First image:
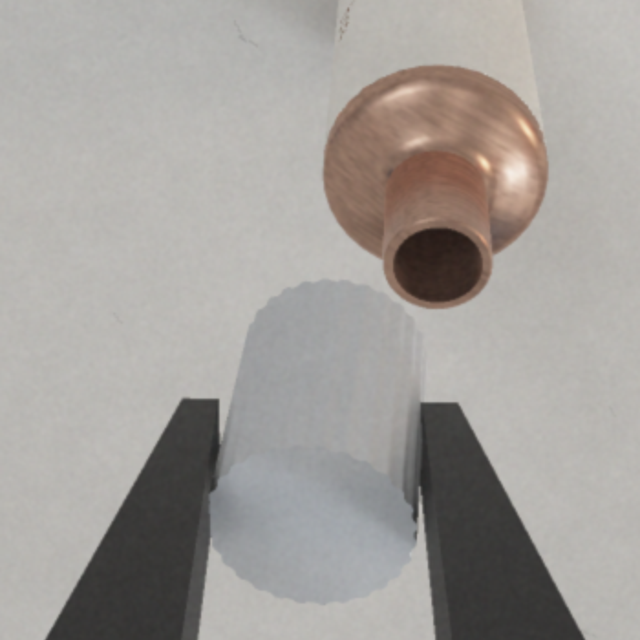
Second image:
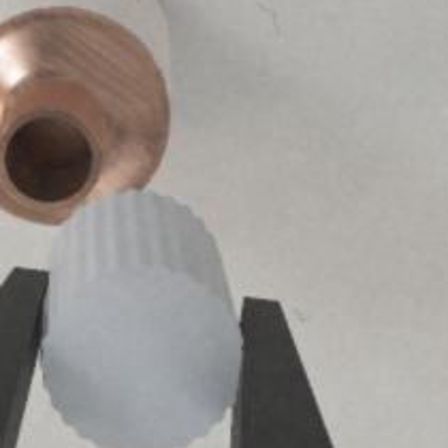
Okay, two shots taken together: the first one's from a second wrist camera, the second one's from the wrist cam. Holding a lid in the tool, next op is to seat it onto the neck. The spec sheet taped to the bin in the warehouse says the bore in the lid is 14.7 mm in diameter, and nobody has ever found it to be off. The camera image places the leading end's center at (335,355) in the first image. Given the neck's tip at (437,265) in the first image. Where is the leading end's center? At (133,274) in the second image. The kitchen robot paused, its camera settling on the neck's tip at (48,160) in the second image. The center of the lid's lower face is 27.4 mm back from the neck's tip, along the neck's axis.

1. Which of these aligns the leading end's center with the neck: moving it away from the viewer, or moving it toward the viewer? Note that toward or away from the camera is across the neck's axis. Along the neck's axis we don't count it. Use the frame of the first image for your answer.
away
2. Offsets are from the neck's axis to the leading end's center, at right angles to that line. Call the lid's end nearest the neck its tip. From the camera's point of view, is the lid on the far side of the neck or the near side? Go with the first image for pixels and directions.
The near side
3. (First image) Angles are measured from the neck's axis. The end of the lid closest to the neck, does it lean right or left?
It leans right.
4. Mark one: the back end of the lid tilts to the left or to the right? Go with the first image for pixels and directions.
left
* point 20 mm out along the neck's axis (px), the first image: (440,358)
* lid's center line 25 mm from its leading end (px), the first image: (313,507)
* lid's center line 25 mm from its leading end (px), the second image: (141,352)
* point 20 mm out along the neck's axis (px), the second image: (37,201)
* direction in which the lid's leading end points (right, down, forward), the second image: [0.05, -0.29, 0.96]
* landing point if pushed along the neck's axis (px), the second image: (136,209)
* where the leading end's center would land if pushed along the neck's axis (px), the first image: (344,227)
